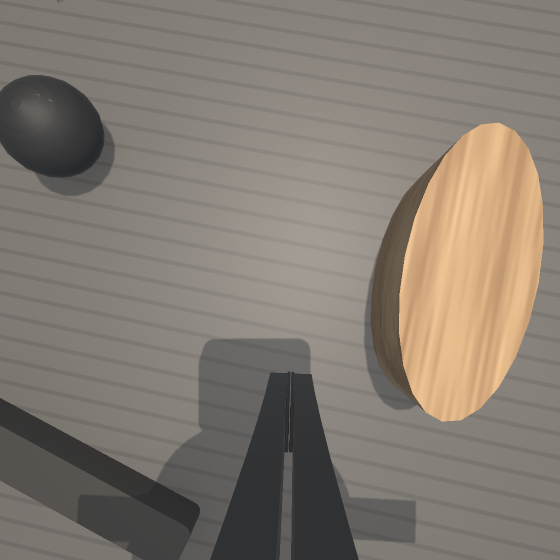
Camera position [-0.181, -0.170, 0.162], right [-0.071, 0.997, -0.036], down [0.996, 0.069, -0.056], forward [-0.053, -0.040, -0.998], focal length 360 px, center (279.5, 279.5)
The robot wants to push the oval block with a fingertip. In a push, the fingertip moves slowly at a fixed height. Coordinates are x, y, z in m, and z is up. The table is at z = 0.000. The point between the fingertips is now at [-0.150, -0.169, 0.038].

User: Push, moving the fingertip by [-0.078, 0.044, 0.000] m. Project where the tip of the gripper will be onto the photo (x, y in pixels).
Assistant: [434, 174]

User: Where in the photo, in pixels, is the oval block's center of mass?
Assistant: [443, 273]

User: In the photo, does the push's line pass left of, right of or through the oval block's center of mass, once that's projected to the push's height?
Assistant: Left of it

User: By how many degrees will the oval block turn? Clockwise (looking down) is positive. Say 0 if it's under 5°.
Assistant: 12

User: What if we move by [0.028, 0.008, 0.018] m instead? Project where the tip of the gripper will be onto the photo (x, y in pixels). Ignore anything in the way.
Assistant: [310, 510]

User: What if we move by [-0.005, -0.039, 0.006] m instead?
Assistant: [172, 372]

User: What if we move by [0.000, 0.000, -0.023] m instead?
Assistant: [290, 377]
